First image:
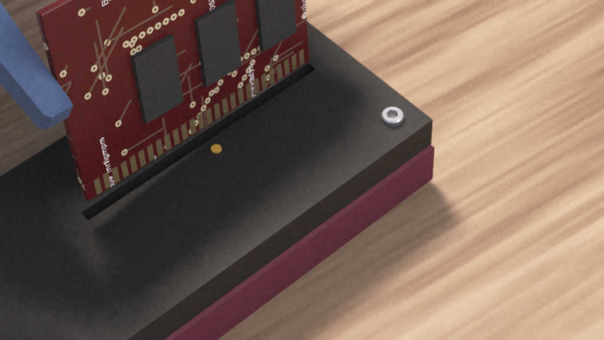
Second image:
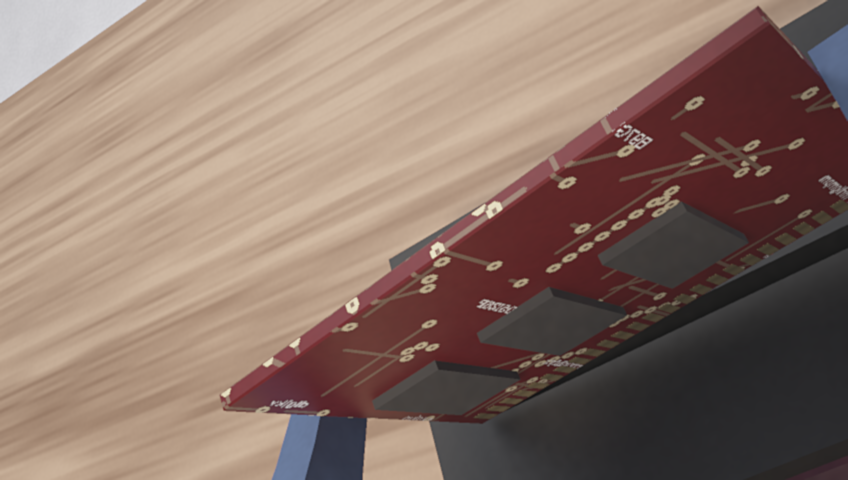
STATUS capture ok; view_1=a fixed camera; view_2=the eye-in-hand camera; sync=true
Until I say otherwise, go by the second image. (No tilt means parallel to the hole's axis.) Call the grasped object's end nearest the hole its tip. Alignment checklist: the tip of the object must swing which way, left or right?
left
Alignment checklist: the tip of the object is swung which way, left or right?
right
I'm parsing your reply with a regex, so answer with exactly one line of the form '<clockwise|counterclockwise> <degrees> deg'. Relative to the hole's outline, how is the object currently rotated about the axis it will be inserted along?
counterclockwise 3 deg
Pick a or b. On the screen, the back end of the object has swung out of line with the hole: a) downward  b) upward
a
